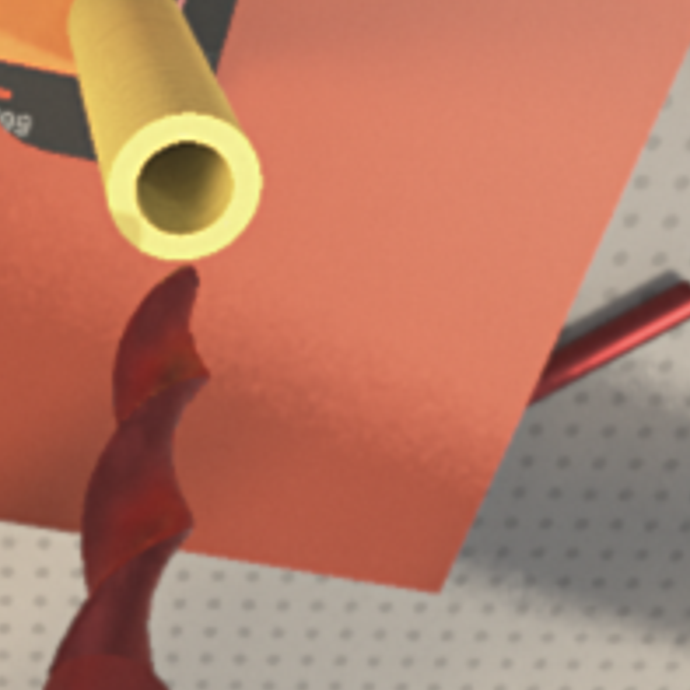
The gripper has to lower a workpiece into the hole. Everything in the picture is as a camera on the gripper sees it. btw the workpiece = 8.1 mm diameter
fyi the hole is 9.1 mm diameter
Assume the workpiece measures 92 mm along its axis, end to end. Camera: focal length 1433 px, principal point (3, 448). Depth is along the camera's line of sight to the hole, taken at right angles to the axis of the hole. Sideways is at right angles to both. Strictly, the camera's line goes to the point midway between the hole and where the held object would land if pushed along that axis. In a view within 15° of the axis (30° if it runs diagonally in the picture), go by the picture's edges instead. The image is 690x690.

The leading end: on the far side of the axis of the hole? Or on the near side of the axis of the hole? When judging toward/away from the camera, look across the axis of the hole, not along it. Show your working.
Leading end at (173, 302), hole at (184, 188)
Gap along the axis ≈ 6.9 mm
Pushed straight in, it lands at (163, 270)
Its miss has a component of 70.7 px to the far side
Scale that way ≈ 10.03 px/mm
Offset = 70.7 / 10.03 = 7.0 mm
Answer: Far side

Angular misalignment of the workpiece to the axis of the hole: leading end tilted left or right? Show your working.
Leading end at (173, 302)
30 mm back along its center line: (141, 497)
If it were straight, that would be at (226, 480)
The difference has a component of 85.9 px left
At about 14.02 px/mm, that's 85.9 / 14.02 = 6.1 mm
Its back end leans asin(6.1 / 30) = 12° that way, so its leading end points right
Answer: Right

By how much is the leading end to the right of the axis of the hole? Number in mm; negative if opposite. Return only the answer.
-4.1
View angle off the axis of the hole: 22 degrees
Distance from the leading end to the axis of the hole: 8.1 mm
